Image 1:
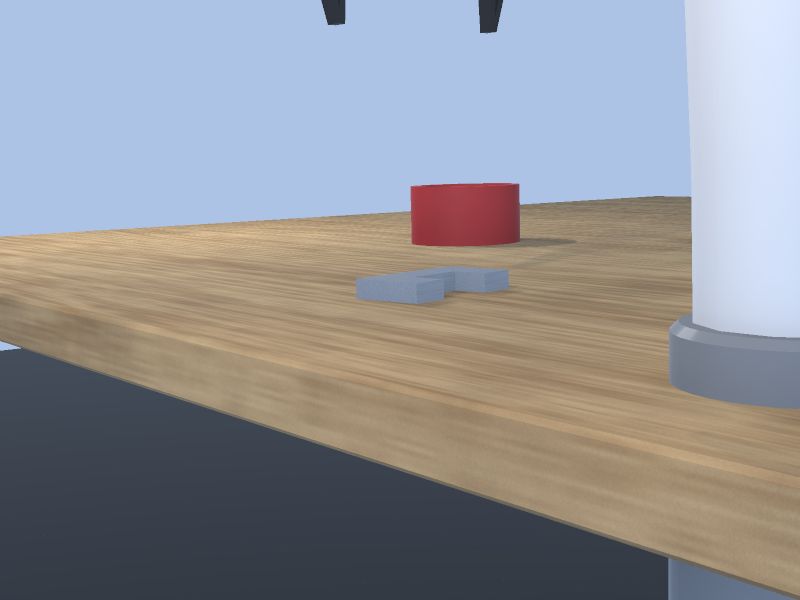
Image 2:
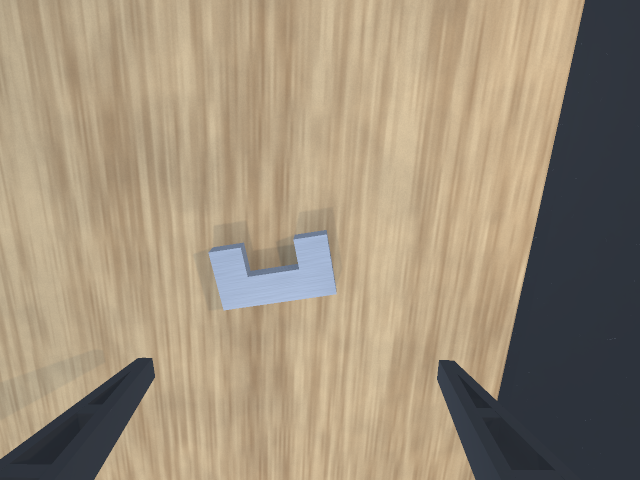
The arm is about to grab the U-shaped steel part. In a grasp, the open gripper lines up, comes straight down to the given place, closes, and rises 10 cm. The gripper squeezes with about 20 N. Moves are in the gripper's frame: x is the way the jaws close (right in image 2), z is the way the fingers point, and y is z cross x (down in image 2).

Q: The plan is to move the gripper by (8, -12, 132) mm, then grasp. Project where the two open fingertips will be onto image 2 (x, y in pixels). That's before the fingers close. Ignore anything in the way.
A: (248, 227) and (396, 228)

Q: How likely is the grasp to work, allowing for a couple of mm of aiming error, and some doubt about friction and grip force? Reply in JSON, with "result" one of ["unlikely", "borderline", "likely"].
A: {"result": "unlikely"}
